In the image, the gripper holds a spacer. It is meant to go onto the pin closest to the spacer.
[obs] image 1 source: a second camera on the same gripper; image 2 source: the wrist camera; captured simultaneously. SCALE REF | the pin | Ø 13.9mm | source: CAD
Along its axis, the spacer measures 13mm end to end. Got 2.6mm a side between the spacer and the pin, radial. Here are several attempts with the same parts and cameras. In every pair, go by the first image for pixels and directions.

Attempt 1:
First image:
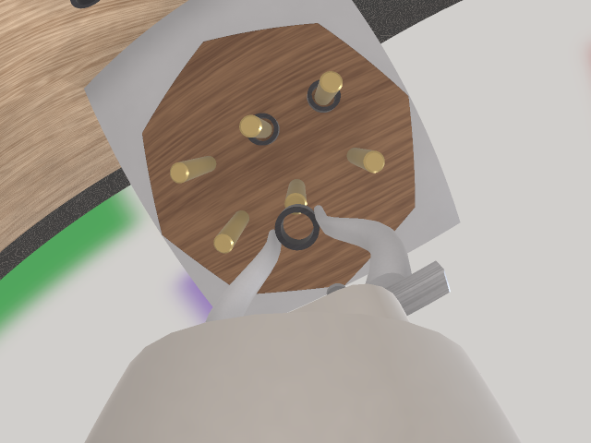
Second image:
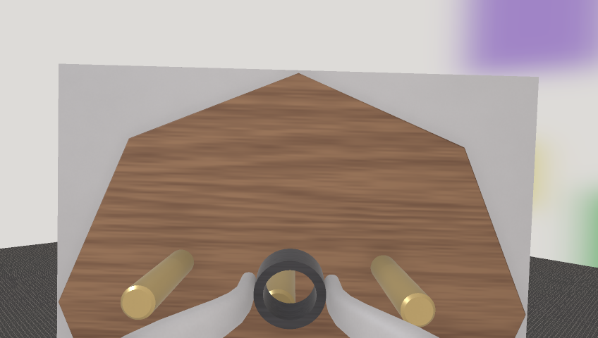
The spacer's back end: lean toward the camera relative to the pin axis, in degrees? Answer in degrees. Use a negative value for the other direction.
+6.0
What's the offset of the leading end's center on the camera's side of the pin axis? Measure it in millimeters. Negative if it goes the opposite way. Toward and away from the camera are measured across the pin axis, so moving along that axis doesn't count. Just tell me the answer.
-12.4
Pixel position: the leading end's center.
(298, 224)
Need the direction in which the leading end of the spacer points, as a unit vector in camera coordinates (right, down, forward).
[0.08, -0.18, 0.98]
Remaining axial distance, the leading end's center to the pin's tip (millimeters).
2.1 mm

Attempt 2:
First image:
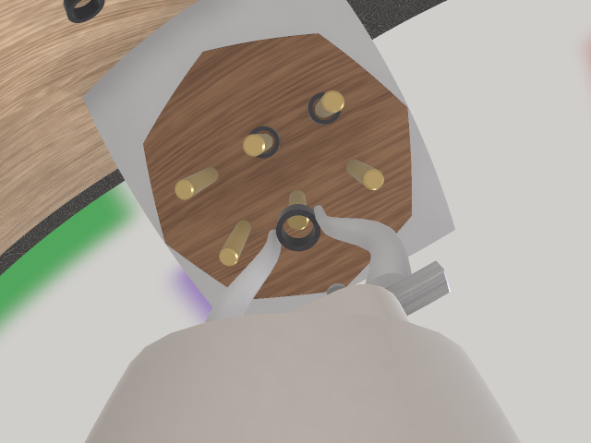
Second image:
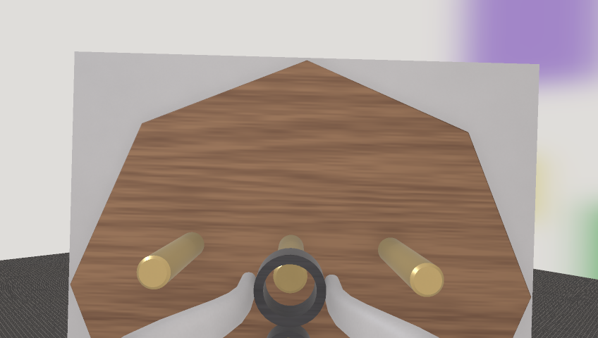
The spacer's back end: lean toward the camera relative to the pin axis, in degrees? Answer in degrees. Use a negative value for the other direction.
0.0
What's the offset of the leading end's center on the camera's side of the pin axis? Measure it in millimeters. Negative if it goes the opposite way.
0.0
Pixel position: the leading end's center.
(298, 223)
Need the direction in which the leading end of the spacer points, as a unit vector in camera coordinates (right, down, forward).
[0.00, -0.31, 0.95]
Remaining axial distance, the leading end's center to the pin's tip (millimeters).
6.3 mm

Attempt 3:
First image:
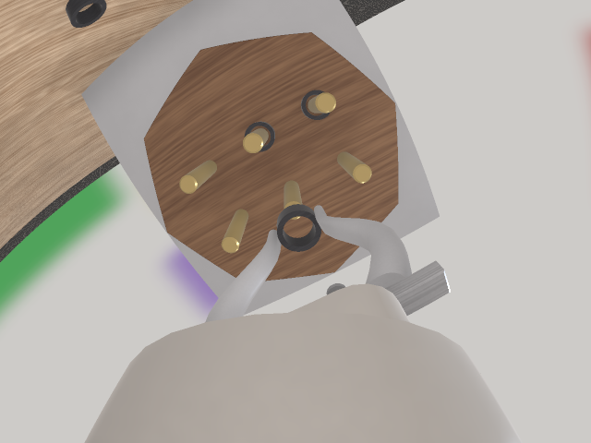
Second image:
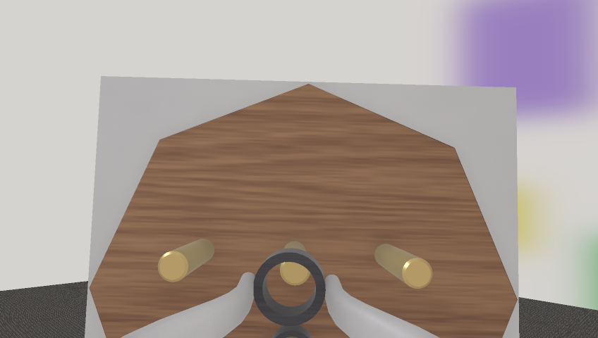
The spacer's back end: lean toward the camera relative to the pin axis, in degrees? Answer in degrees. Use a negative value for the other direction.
+1.5
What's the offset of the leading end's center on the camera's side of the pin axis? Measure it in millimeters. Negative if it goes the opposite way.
+0.8
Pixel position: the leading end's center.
(297, 223)
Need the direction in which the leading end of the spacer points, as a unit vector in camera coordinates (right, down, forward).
[-0.07, -0.35, 0.93]
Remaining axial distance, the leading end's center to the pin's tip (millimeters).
26.0 mm
